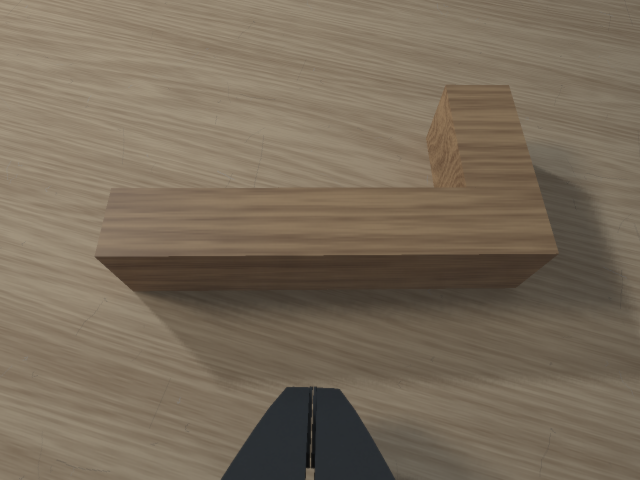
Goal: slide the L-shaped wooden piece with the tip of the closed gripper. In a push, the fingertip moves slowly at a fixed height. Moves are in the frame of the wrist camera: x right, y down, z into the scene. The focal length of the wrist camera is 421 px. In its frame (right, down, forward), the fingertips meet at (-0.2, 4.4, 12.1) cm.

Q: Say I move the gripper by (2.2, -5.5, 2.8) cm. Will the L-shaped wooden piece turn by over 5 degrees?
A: No.
